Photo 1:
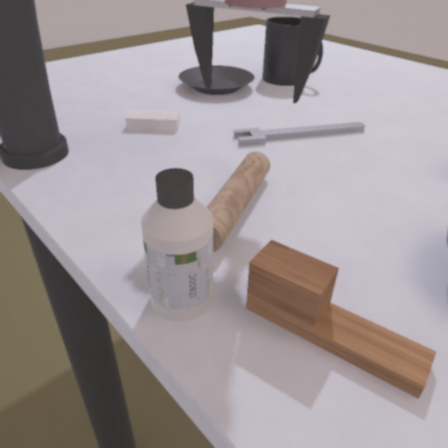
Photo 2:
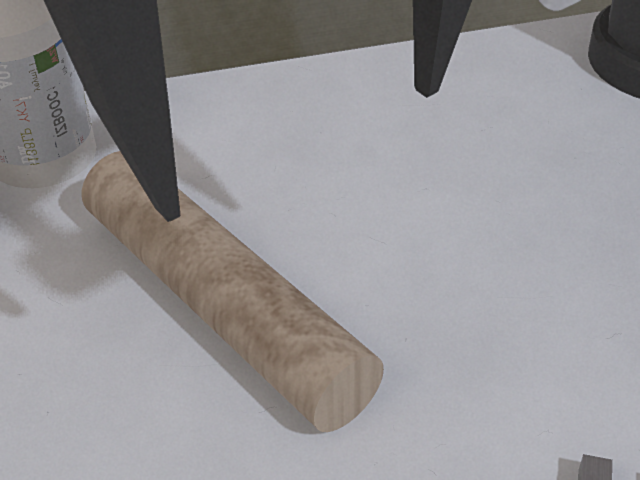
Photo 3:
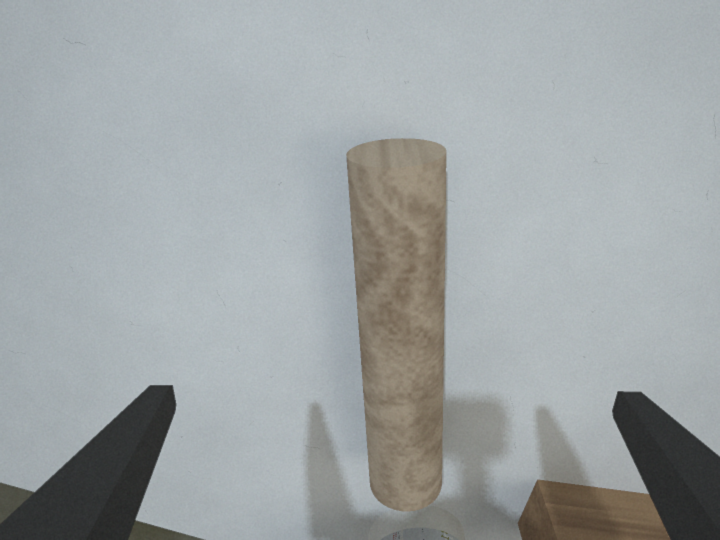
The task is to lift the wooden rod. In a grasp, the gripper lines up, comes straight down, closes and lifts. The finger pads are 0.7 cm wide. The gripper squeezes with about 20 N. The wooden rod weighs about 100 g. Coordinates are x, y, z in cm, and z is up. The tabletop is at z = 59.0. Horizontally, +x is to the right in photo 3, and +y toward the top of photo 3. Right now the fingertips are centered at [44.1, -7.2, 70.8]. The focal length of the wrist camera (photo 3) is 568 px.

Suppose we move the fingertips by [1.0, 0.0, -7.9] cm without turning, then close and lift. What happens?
The fingers miss it, and close on air.
